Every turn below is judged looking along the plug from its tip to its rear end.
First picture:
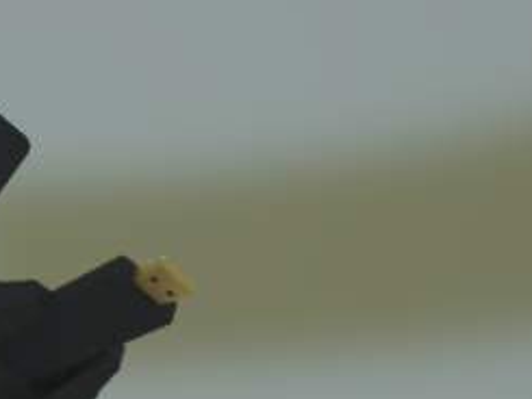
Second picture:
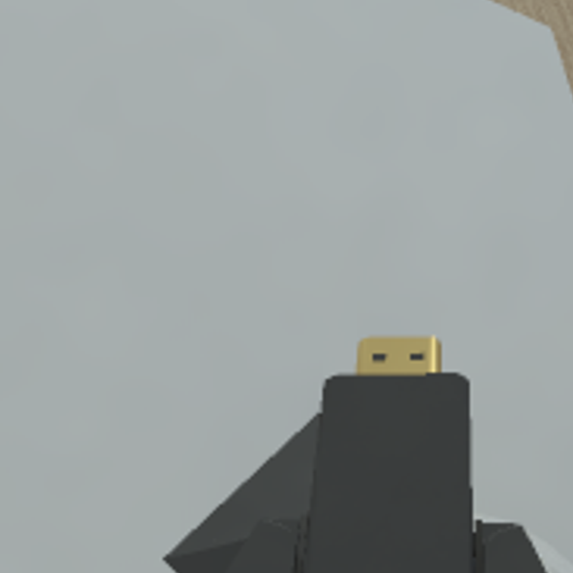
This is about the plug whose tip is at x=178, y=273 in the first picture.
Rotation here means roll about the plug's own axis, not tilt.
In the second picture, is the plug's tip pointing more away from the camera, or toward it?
away
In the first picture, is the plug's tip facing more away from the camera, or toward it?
toward
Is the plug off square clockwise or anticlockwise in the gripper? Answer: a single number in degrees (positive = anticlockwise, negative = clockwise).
-3.1
